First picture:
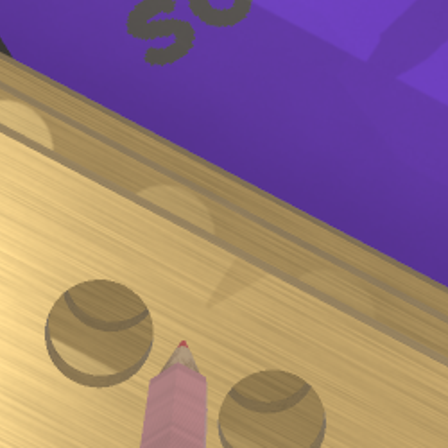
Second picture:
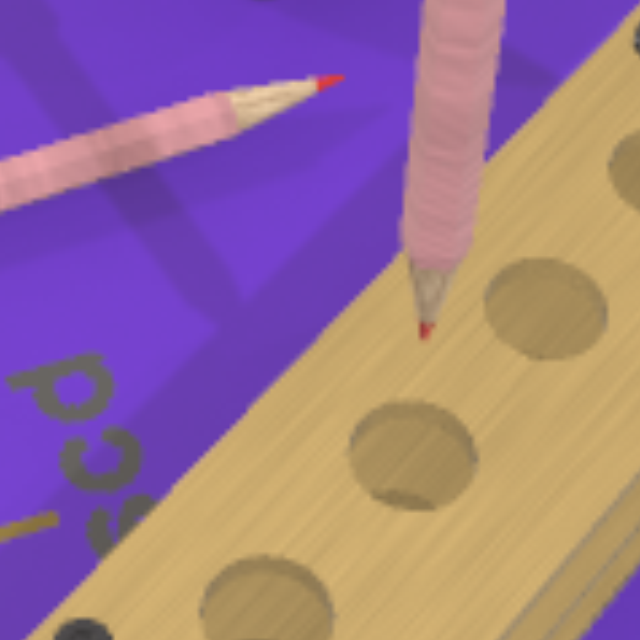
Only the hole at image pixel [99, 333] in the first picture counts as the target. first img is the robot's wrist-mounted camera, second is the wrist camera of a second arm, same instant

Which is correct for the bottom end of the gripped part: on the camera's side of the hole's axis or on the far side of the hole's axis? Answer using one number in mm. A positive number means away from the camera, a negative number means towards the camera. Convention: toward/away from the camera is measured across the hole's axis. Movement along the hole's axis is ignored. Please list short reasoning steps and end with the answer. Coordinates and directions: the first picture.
The first picture: leading end at x=183, y=343, hole at x=99, y=333
The second picture: leading end at x=424, y=338, hole at x=412, y=454
Let g be the gap along the axis, d the offset away from the first picture's camera, and s the offset to the right in the first picture
s ≈ 11.2 mm
In the first picture it looks -1.1 mm out along the axis: 0.35 g + 0.93 d - 0.07 s = -1.1
In the second picture it looks 13.2 mm out along the axis: 0.52 g - 0.12 d + 0.85 s = 13.2
Solving: g = 6.4 mm, d = -2.8 mm
Answer: -2.8

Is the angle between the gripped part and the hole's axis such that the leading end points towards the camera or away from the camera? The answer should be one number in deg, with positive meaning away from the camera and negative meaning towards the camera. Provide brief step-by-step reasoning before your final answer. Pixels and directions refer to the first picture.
If it were straight, the gripped part would be seen about 20° from end-on
It's seen about 18° from end-on
Its rear end leans 20 - 18 = 2° towards the camera, so its leading end points away from the camera
Answer: 2

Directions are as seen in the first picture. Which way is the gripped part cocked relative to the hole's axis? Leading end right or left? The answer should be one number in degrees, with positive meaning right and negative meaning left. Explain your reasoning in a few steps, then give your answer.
Leading end at x=183, y=343
30 mm back along its center line: x=175, y=433
If it were straight, that would be at x=175, y=443
The difference has a component of 1.5 px left
At about 9.03 px/mm, that's 1.5 / 9.03 = 0.2 mm
Its rear end leans asin(0.2 / 30) = 0° that way
Answer: 0

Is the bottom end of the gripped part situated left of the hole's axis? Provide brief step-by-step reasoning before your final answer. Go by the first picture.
Leading end at x=183, y=343, hole at x=99, y=333
Gap along the axis ≈ 6.5 mm
Pushed straight in, it lands at x=184, y=325
Its miss has a component of 83.3 px right
Scale that way ≈ 7.43 px/mm
Offset = 83.3 / 7.43 = 11.2 mm
Answer: No

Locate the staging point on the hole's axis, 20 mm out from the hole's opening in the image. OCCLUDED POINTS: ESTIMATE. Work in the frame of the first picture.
x=85, y=393

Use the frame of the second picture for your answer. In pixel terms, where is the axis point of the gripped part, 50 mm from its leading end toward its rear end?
x=458, y=54

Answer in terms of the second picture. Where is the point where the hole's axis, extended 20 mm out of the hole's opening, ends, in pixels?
x=431, y=359

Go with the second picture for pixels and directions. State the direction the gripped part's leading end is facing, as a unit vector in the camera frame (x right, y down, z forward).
[0.03, 0.60, 0.80]

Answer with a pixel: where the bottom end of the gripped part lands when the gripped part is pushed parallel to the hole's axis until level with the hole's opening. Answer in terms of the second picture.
x=418, y=369
